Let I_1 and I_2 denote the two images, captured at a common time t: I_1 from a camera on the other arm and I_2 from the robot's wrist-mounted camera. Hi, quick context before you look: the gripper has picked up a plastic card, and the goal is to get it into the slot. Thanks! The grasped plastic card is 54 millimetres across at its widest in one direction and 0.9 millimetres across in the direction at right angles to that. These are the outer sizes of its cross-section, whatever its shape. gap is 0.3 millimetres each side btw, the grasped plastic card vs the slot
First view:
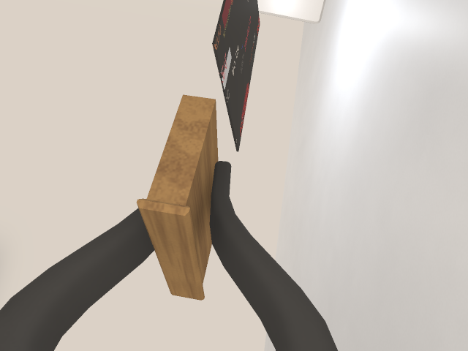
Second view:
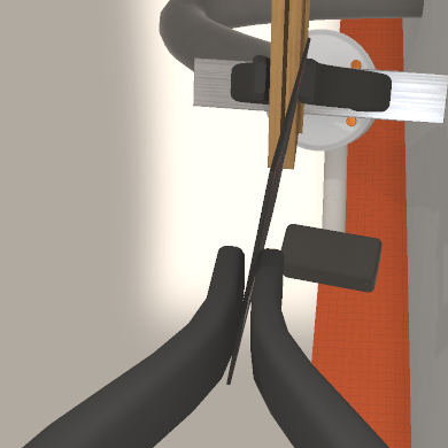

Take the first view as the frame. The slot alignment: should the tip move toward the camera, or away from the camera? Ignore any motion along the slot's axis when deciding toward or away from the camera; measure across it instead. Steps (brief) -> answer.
The first view: tip at (227, 106), slot at (205, 161)
The second view: tip at (290, 125), slot at (284, 82)
Let g be the gap along the axis, d the offset away from the first view's camera, and s the offset to the right in the first view
s ≈ 2.6 mm
In the first view it looks 21.3 mm out along the axis: 0.83 g - 0.56 d + 0.01 s = 21.3
In the second view it looks 11.8 mm out along the axis: 0.33 g - 0.89 d - 0.32 s = 11.8
Solving: g = 21.4 mm, d = -6.3 mm
Answer: away

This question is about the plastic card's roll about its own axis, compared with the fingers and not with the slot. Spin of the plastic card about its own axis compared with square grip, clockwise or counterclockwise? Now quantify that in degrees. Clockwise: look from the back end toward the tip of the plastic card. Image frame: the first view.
clockwise, 9°

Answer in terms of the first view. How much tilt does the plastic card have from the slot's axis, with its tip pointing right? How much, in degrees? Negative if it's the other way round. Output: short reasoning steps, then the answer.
Tip at (227, 106)
50 mm back along its center line: (244, 20)
If it were straight, that would be at (249, 21)
The difference has a component of 4.7 px left
At about 2.34 px/mm, that's 4.7 / 2.34 = 2.0 mm
Its back end leans asin(2.0 / 50) = 2° that way, so its tip points right
Answer: +2

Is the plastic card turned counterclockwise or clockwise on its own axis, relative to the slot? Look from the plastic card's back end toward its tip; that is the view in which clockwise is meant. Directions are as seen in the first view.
clockwise
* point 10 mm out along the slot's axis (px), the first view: (211, 138)
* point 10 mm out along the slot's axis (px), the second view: (281, 93)
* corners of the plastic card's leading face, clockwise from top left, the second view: (306, 42), (309, 42), (276, 197), (274, 196)
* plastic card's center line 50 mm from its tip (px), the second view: (270, 204)
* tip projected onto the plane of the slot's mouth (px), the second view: (294, 100)
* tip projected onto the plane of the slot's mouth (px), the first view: (215, 152)
